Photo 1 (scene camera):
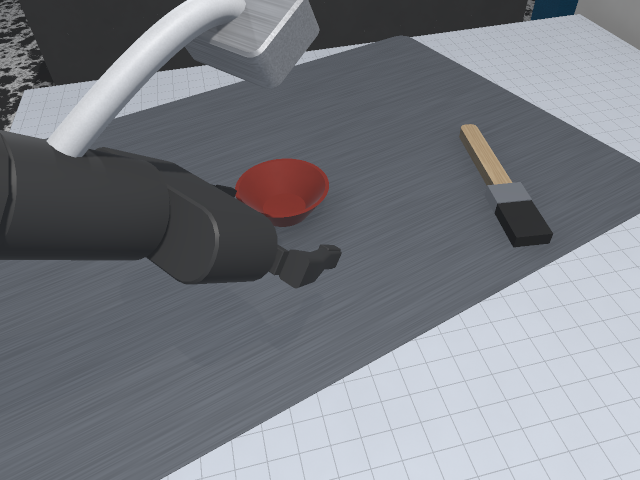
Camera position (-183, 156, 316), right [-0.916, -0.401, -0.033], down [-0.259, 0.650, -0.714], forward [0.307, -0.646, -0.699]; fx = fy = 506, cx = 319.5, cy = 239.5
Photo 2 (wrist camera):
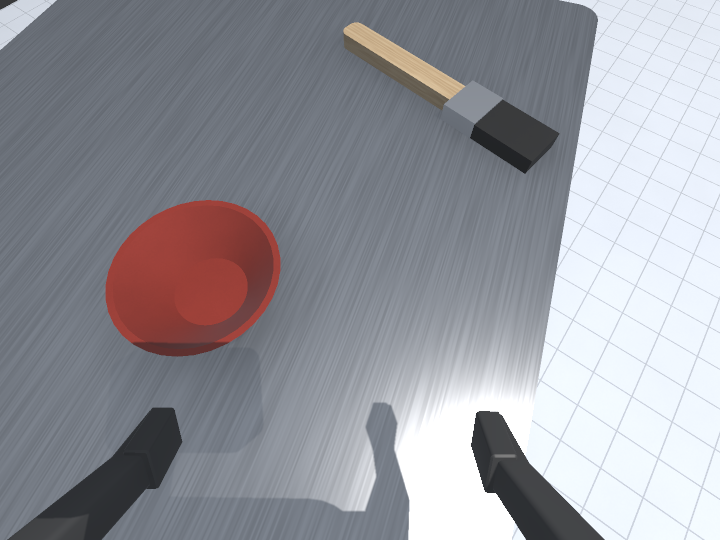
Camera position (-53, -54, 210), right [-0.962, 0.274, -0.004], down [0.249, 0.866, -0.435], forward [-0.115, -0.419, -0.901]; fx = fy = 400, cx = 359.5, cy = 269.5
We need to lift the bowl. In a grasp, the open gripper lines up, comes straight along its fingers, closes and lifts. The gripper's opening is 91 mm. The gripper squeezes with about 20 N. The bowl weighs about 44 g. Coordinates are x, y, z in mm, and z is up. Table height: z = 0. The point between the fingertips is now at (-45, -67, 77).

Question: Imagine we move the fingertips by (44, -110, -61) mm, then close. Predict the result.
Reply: It's held firmly, and lifts cleanly.

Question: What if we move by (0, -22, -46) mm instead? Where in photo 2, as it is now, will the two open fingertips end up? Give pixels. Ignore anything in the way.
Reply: (218, 382) and (426, 385)

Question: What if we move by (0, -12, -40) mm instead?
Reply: (215, 403) and (436, 406)

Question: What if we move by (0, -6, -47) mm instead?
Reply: (223, 420) and (439, 422)

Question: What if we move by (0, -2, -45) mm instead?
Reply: (223, 430) and (443, 433)
